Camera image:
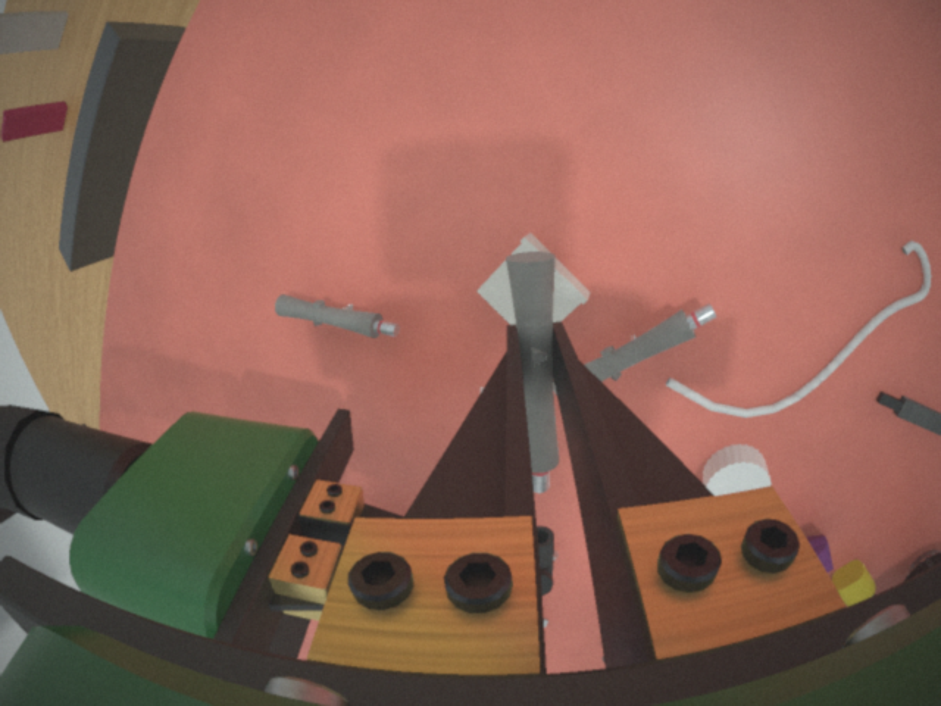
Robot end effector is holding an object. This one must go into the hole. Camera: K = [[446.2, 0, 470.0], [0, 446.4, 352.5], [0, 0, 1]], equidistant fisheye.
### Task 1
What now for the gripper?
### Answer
It's lined up and straight, so guide it straight in.
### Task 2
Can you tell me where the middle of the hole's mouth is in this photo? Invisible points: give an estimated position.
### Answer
[540, 536]
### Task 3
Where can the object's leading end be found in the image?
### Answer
[539, 486]
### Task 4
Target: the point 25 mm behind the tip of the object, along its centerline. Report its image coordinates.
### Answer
[537, 403]
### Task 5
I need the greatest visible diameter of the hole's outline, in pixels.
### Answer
19
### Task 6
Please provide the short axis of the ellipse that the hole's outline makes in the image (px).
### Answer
13
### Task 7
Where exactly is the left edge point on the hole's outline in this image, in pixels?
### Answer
[530, 536]
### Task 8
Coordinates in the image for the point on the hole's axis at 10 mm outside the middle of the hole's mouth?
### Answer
[540, 511]
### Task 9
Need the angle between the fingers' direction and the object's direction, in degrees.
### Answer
90
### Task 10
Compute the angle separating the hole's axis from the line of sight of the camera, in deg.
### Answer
42
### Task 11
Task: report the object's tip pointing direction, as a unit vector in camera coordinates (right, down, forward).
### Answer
[0.10, 0.91, 0.40]
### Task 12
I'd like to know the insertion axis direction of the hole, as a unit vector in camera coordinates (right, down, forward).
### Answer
[0.09, 0.91, 0.40]
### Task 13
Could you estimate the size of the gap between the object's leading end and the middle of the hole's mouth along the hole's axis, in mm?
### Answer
19
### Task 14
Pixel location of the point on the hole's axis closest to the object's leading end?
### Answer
[539, 487]
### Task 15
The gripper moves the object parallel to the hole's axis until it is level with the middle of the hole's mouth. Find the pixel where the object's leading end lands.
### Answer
[540, 536]
